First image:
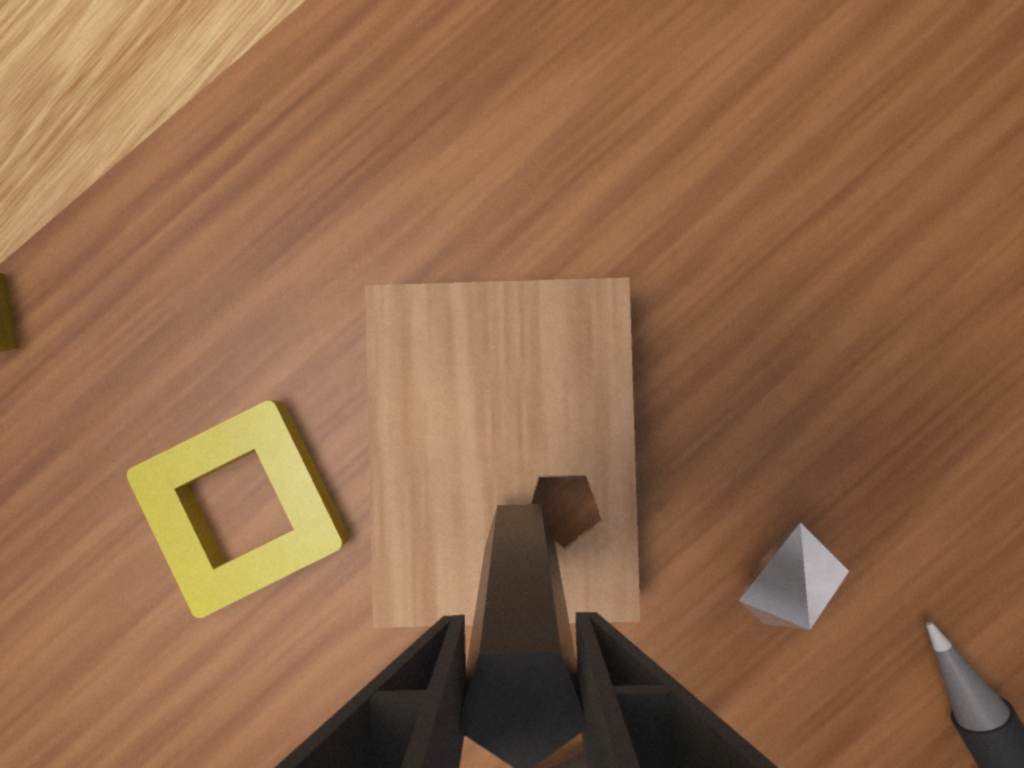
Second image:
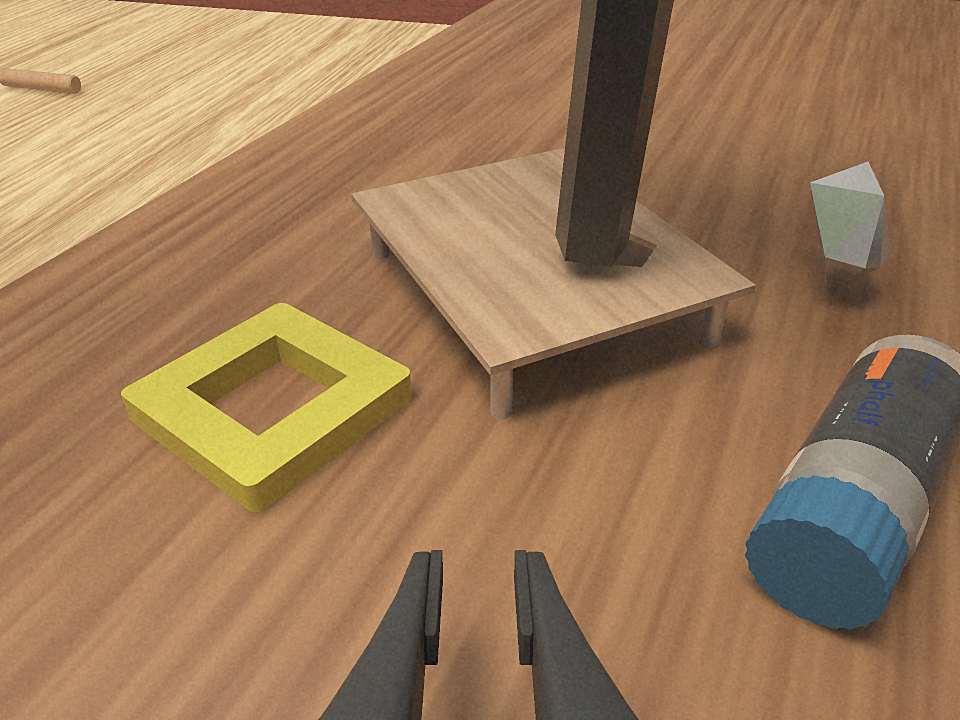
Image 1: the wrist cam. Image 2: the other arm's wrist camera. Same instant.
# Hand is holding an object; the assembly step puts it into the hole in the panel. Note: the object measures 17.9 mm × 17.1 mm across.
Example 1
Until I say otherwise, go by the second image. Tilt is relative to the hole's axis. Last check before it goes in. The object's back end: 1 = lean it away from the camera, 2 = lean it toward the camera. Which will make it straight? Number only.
1
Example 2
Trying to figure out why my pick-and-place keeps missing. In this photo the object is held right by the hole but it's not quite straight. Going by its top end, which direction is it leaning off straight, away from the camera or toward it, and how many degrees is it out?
Toward the camera, 4°
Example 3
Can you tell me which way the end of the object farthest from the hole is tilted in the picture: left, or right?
Right
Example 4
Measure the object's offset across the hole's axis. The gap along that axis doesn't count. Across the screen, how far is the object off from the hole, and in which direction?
6.7 mm to the left
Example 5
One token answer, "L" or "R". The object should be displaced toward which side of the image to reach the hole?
R
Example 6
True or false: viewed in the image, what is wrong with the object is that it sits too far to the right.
False
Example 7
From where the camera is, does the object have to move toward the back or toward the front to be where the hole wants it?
back
